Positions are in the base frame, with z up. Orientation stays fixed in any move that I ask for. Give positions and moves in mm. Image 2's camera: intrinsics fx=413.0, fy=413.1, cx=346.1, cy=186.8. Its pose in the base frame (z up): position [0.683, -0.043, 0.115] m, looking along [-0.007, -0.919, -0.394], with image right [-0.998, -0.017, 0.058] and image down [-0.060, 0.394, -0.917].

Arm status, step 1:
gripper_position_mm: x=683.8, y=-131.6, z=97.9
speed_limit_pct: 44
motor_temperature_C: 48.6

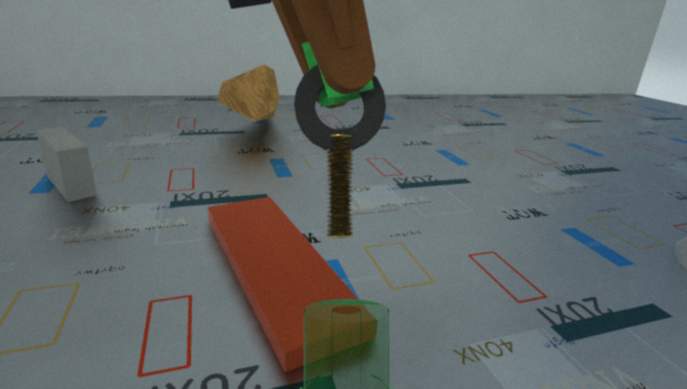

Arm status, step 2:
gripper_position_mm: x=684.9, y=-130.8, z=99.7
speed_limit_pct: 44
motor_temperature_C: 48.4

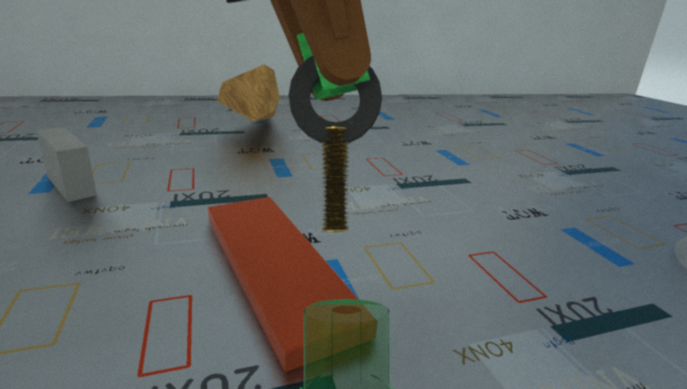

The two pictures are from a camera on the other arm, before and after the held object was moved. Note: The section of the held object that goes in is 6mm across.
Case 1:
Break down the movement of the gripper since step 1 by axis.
x=1.1, y=0.8, z=1.8
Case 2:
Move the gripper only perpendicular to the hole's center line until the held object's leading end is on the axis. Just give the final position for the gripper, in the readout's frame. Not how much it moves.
x=682.5, y=-131.7, z=99.5
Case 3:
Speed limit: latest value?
44%
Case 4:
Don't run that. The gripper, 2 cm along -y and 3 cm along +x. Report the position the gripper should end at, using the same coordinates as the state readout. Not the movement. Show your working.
Now at x=684.9, y=-130.8, z=99.7
Move by x=30.0, y=-20.0, z=0.0
x: 684.9 + 30.0 = 714.9
y: -130.8 - 20.0 = -150.8
z: 99.7 + 0.0 = 99.7
=> x=714.9, y=-150.8, z=99.7
